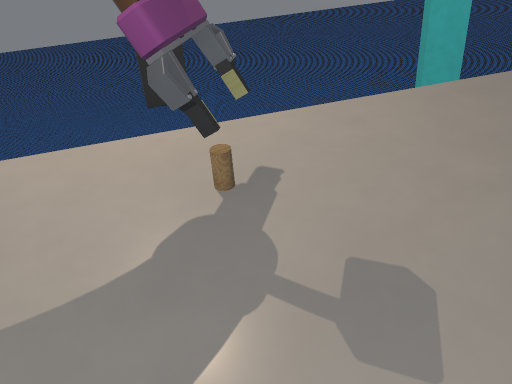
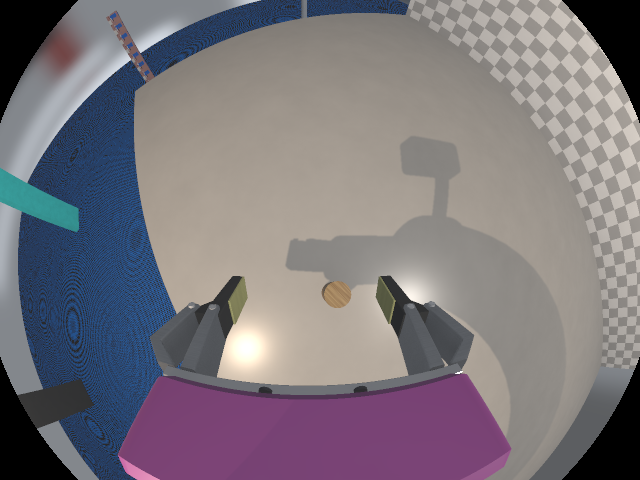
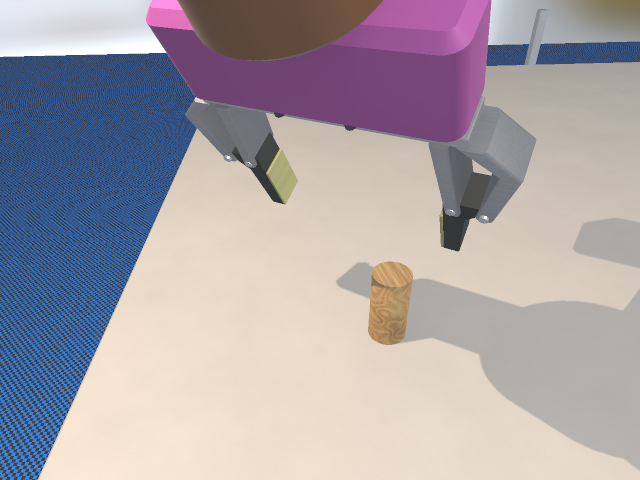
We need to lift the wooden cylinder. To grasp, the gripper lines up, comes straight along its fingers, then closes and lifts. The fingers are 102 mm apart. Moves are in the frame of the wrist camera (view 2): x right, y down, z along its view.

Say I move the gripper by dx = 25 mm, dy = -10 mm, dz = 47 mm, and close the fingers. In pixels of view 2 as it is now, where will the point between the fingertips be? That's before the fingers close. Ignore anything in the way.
[338, 267]

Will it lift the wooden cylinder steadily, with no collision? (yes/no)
no
